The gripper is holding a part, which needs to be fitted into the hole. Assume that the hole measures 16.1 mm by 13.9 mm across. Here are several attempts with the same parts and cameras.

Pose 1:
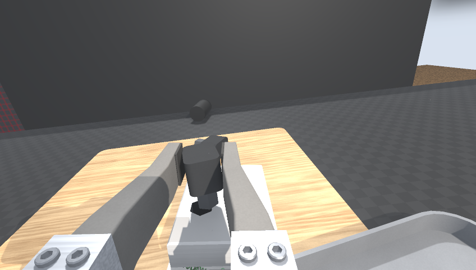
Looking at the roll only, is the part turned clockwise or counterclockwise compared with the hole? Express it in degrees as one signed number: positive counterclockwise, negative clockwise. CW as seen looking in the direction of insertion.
15
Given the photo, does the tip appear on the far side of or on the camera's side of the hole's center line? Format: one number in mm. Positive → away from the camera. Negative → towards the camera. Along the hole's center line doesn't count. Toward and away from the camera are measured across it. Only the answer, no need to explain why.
-2
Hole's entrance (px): (201, 206)
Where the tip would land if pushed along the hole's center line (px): (208, 207)

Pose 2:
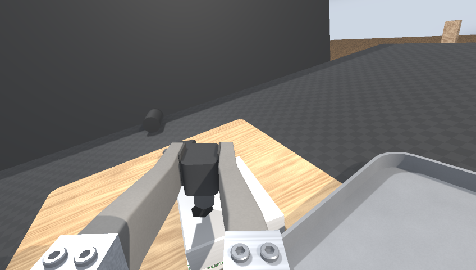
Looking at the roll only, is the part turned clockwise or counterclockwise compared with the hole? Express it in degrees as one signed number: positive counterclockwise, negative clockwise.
-17
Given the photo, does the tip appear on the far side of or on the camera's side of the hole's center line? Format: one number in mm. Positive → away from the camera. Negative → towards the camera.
-3
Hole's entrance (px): (202, 209)
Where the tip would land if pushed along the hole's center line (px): (207, 210)

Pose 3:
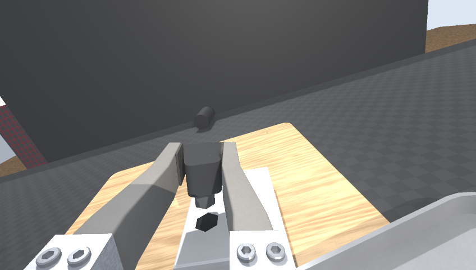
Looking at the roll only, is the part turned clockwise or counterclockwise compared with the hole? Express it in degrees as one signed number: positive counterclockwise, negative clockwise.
14
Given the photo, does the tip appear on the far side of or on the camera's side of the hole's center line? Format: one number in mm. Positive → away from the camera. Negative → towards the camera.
8
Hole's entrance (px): (206, 221)
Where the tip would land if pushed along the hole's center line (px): (207, 212)

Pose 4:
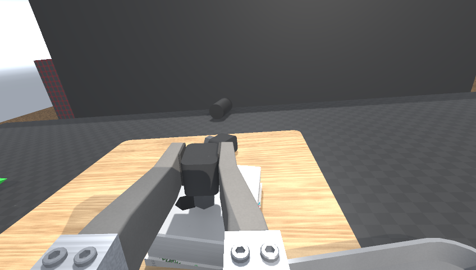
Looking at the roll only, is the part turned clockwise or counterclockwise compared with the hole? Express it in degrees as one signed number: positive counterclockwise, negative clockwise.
12
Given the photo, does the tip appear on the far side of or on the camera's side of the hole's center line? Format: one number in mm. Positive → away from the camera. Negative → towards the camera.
-5
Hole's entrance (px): (187, 202)
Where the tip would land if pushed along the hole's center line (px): (205, 204)

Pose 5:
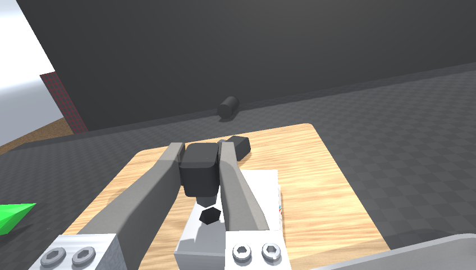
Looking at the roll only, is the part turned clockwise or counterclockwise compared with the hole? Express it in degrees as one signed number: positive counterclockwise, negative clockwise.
5
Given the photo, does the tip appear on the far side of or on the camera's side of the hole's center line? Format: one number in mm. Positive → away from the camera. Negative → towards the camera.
1
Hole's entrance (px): (210, 215)
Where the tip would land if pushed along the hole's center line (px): (210, 213)

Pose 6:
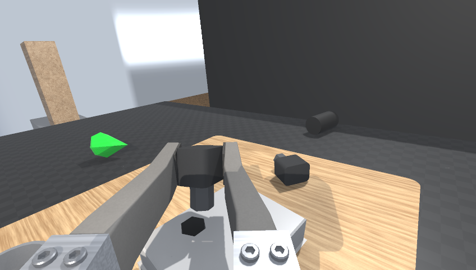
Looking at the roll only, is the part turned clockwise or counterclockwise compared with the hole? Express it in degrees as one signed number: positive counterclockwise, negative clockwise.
23
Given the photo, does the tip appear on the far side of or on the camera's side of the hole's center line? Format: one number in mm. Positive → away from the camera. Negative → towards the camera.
3
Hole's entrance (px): (193, 225)
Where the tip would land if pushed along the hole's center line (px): (203, 219)

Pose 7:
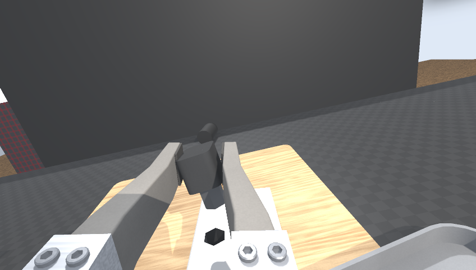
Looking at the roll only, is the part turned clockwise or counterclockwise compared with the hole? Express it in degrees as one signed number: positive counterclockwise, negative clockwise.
0
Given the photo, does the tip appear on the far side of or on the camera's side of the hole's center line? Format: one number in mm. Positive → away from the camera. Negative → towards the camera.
-5
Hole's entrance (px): (214, 236)
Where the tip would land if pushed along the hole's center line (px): (222, 240)

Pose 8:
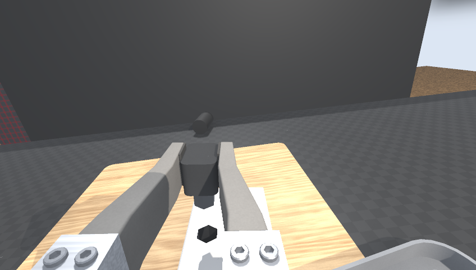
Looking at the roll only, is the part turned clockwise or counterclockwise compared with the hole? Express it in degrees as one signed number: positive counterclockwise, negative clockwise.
0
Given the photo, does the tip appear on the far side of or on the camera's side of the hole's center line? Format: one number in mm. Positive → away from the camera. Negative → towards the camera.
0
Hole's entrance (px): (207, 233)
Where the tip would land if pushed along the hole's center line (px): (207, 233)
